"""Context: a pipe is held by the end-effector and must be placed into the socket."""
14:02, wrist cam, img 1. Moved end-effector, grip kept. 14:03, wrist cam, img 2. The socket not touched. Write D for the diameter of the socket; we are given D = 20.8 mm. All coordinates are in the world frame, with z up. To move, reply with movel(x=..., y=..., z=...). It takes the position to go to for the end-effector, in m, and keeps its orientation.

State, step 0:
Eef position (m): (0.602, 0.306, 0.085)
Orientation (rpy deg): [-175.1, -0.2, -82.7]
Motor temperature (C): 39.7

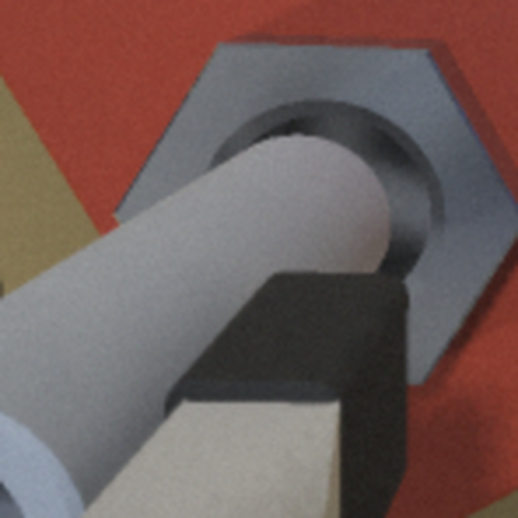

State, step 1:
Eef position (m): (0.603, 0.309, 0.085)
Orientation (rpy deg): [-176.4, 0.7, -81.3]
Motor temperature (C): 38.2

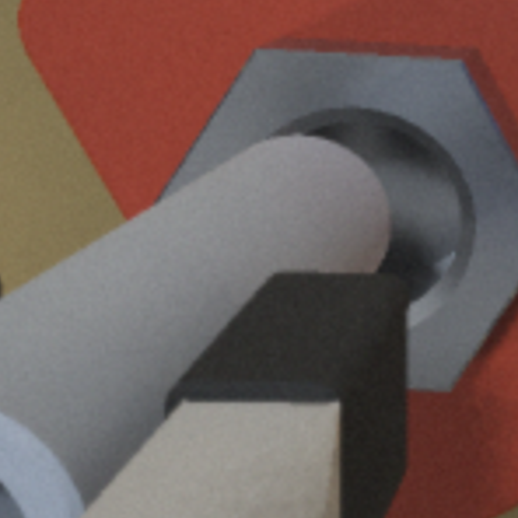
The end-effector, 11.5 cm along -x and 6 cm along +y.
movel(x=0.488, y=0.369, z=0.085)
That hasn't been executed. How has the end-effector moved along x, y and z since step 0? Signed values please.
(0.001, 0.003, 0.000)
